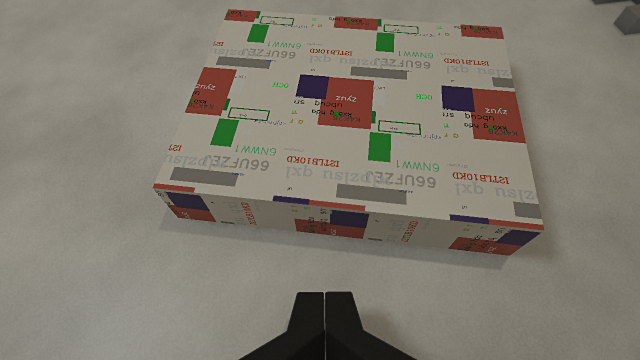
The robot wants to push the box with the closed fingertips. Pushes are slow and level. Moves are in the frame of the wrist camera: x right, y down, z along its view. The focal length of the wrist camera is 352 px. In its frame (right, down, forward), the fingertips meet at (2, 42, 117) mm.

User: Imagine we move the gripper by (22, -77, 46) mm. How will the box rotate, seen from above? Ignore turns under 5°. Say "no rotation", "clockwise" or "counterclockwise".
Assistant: counterclockwise

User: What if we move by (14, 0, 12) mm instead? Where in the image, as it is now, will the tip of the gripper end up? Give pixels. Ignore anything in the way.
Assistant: (363, 295)

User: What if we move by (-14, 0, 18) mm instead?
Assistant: (286, 291)

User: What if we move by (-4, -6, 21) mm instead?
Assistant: (314, 273)

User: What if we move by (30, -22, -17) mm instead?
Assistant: (429, 252)
